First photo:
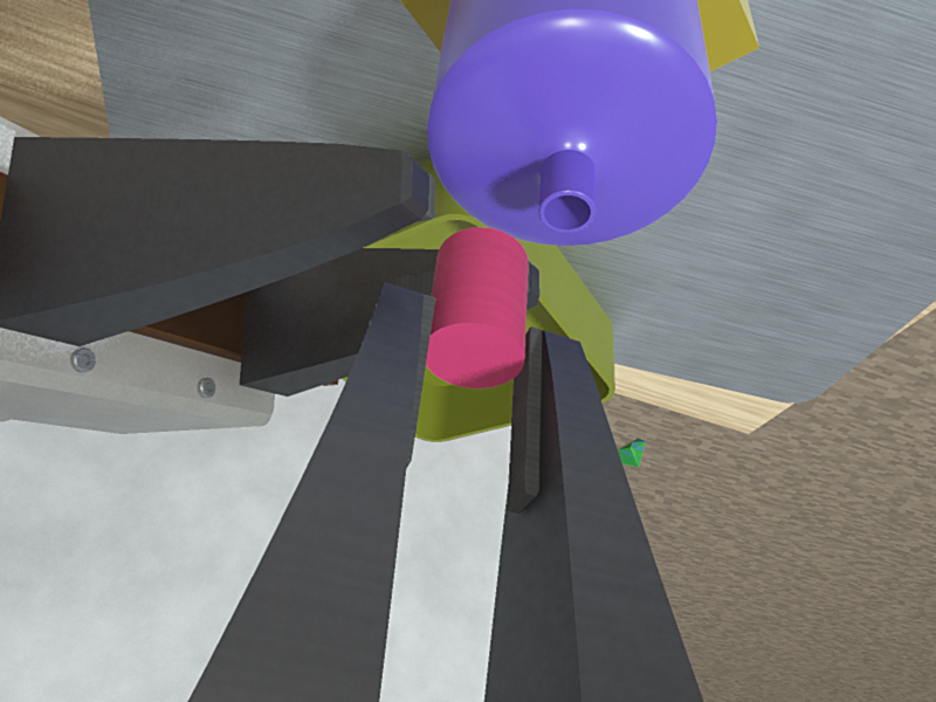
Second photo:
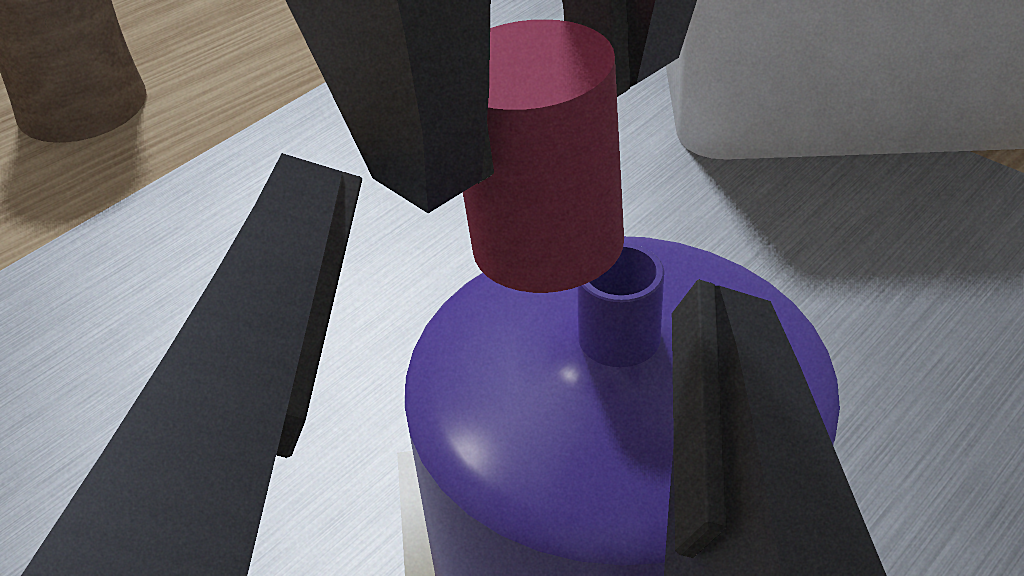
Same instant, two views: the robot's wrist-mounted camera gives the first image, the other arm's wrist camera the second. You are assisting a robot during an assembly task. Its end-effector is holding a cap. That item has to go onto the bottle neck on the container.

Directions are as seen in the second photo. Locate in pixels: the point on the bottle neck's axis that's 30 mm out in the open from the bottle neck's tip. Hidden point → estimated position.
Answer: [624, 72]
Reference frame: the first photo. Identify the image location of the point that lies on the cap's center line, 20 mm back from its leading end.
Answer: [474, 343]
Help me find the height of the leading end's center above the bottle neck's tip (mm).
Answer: 16 mm
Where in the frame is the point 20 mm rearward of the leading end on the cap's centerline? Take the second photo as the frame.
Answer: [531, 88]
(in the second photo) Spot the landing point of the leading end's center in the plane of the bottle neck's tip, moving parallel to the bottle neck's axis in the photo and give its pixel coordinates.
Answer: [552, 345]
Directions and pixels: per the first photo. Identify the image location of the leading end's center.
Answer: [482, 261]
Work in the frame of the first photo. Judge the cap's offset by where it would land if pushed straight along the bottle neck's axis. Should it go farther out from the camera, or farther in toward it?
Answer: Farther out from the camera, 2 mm.
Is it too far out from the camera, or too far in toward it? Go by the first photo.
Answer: Too far in toward the camera, 2 mm.
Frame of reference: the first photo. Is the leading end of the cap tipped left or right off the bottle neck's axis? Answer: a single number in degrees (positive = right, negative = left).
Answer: -1
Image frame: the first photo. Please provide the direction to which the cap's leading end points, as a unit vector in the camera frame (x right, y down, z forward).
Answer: [0.08, -0.76, 0.64]
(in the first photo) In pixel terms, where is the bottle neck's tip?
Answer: [567, 212]
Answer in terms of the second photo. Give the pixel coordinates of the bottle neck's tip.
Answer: [620, 270]
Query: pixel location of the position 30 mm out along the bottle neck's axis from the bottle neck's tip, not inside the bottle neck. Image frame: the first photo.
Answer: [565, 332]
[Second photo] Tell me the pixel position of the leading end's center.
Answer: [548, 243]
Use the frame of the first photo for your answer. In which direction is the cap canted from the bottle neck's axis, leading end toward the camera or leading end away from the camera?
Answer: Away
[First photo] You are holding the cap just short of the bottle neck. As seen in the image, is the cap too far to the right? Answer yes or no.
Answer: No
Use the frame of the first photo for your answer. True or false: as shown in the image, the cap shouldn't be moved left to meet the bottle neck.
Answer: True
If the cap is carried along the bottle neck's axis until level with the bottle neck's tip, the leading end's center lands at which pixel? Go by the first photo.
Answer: [489, 200]
